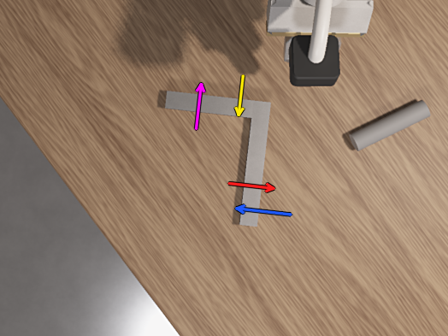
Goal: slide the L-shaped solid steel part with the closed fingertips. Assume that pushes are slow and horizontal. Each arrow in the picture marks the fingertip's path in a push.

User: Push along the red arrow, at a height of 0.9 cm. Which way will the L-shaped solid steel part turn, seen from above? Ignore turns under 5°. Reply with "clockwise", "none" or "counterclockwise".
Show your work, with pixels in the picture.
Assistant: The push goes from (229, 183) to (273, 188).
In the picture, it goes mostly right.
The center of mass is at (236, 139).
The push's line passes below the center of mass.
Pushing right, below the center of mass, turns it counterclockwise.
Answer: counterclockwise
